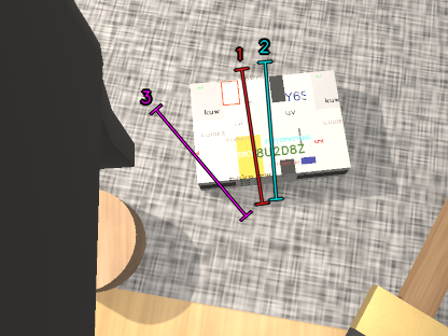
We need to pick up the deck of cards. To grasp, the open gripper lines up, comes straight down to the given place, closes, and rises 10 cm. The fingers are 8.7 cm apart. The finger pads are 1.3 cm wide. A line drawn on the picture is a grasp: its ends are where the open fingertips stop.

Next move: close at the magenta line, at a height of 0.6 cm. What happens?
It slips out as the fingers close.
